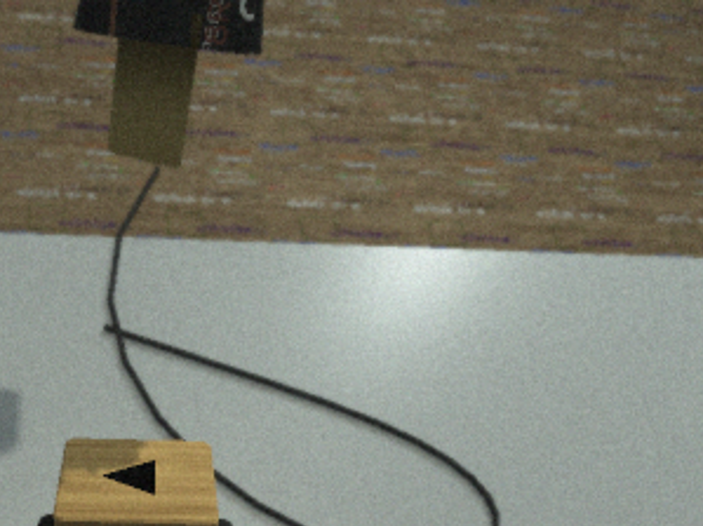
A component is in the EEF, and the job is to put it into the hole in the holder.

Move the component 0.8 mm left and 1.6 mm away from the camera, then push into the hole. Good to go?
Not yet. That move goes the wrong way. Tilt the component's tail end 6° left, pivoting on its tip. Roll it 4° clockwise, as seen from its tail end. Move the component 0.8 mm left and 1.6 mm toward the camera. Then slide it straight in.
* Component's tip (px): [153, 158]
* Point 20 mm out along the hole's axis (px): [140, 362]
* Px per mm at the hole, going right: 6.1

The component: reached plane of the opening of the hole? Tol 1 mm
No
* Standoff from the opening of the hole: 46.6 mm
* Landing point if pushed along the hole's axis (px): [142, 471]
